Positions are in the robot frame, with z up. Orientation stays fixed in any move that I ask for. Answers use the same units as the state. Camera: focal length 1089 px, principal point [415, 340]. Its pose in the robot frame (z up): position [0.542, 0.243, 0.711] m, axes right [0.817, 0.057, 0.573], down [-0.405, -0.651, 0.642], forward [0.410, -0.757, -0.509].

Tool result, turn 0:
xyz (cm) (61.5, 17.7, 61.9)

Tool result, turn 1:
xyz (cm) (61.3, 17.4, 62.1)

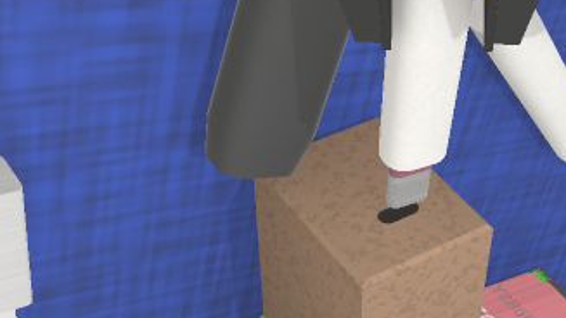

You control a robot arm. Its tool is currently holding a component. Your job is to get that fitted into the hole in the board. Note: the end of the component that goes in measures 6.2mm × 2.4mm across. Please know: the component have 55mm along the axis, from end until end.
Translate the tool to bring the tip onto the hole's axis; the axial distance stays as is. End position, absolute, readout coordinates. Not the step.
(61.6, 17.4, 61.6)
